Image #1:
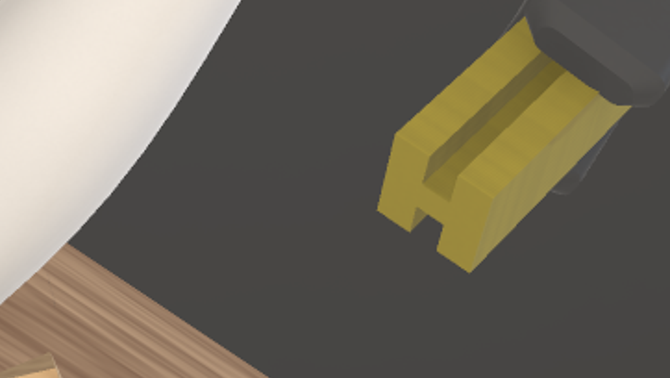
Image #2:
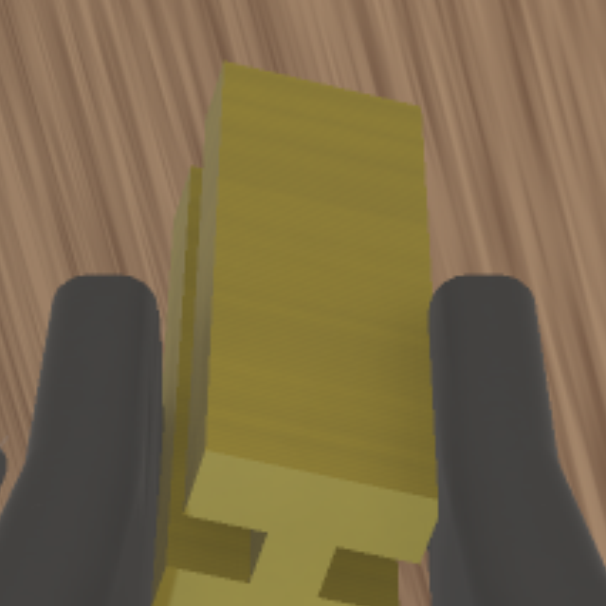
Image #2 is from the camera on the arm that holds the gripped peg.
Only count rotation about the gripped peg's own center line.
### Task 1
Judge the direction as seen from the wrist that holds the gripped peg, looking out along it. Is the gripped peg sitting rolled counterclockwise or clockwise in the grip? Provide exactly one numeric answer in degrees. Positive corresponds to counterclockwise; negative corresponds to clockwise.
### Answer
-16

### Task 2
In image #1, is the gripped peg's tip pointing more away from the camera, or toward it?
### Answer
Toward

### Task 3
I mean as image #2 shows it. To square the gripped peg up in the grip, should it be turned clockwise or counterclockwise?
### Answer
Counterclockwise
